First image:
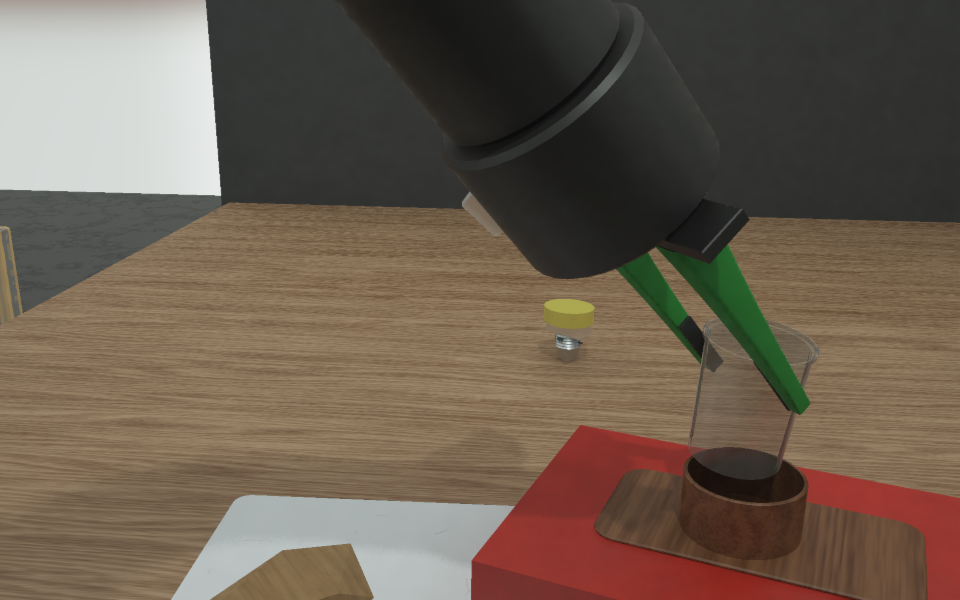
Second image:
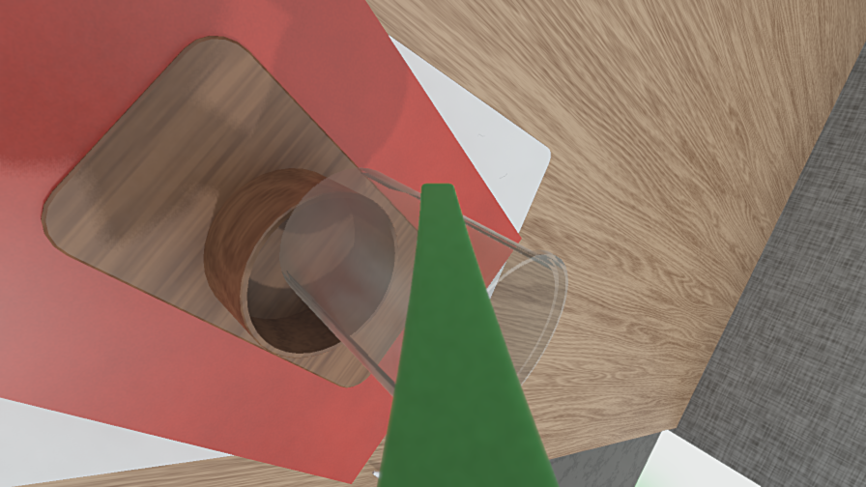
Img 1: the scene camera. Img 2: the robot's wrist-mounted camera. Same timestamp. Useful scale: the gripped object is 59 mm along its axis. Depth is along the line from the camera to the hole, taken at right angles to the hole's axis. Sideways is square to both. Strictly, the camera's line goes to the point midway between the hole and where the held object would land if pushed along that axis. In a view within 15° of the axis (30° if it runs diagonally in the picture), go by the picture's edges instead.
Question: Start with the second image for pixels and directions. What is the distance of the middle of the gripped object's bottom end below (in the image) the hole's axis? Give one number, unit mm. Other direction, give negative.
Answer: -12.8
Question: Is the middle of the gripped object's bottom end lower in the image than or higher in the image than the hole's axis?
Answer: Higher
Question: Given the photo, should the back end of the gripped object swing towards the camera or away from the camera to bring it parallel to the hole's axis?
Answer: Towards
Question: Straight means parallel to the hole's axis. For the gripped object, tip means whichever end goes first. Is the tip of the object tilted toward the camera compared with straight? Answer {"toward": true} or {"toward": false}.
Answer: {"toward": true}
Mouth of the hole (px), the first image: [745, 474]
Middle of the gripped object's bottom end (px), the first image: [733, 453]
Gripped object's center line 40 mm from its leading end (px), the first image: [751, 376]
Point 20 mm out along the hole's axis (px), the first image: [749, 433]
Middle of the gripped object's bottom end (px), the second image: [345, 236]
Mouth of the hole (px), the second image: [328, 278]
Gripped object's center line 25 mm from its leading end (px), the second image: [401, 278]
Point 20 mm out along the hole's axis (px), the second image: [368, 307]
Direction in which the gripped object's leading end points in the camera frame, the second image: [-0.68, -0.44, 0.58]
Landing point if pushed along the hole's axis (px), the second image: [340, 232]
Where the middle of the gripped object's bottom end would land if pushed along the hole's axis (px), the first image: [733, 458]
